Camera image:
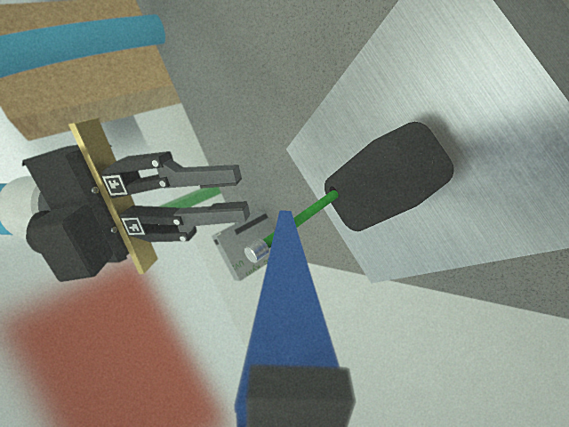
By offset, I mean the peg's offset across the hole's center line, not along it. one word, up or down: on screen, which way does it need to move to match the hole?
up
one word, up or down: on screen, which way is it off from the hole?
down
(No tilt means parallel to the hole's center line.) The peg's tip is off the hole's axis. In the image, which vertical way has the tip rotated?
Up
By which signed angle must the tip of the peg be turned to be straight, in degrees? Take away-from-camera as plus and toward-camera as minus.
-5°
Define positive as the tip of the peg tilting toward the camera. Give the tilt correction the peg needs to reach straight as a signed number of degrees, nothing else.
5
